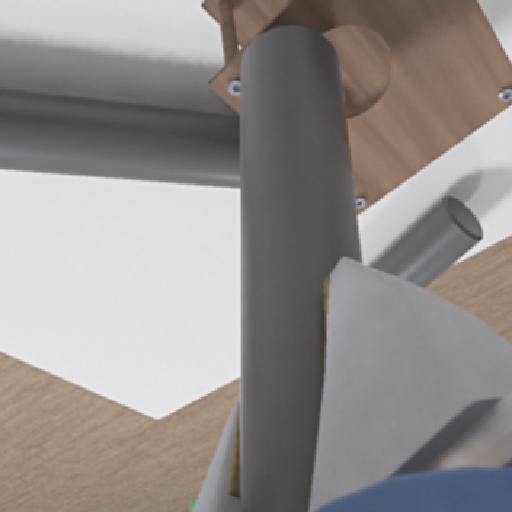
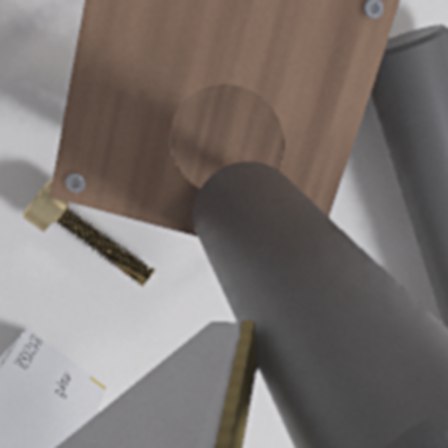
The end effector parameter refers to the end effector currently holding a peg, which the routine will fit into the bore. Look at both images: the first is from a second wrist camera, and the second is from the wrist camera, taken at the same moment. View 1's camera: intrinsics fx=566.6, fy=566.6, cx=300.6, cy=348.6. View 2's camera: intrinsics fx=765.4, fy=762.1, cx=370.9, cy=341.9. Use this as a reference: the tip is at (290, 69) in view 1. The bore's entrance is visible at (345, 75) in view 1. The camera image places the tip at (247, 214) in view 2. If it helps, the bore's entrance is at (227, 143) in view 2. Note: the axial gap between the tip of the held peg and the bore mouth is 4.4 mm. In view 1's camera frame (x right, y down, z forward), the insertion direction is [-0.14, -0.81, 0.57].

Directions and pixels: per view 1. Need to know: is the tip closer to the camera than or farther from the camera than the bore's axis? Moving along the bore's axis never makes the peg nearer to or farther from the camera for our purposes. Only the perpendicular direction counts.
closer
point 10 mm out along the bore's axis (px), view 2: (226, 151)
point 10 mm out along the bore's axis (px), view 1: (352, 94)
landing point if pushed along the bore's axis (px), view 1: (288, 61)
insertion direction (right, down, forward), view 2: [-0.14, -0.42, 0.90]
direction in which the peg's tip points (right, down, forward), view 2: [-0.32, -0.40, 0.86]
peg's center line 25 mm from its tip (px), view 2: (268, 243)
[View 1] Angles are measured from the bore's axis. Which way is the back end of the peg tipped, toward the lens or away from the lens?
Away from the lens
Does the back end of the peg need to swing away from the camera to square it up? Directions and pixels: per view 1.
No
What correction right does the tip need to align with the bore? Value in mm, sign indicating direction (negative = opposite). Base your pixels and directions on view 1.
+14.0
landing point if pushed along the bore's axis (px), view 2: (247, 209)
